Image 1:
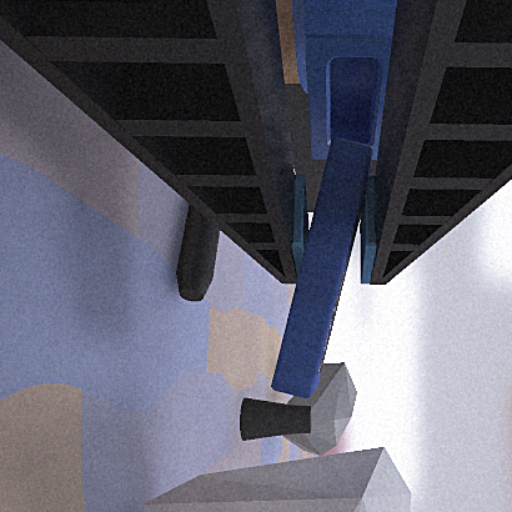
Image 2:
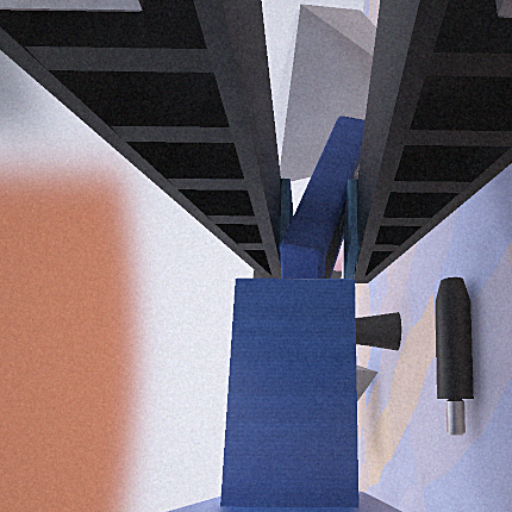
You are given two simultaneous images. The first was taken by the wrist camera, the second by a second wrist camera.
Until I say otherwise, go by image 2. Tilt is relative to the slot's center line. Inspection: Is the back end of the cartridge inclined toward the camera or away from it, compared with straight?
The back end is inclined 18.3° away from the camera.
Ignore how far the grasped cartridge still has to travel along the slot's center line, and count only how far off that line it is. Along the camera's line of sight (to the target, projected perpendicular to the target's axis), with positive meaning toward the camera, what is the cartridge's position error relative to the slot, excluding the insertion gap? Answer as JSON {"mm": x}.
{"mm": -6}
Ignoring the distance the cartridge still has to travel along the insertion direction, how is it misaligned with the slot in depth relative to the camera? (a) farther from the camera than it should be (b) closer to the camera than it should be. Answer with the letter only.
a
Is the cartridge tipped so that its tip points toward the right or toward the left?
Its tip points toward the left.
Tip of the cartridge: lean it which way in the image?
Right
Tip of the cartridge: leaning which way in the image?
Left
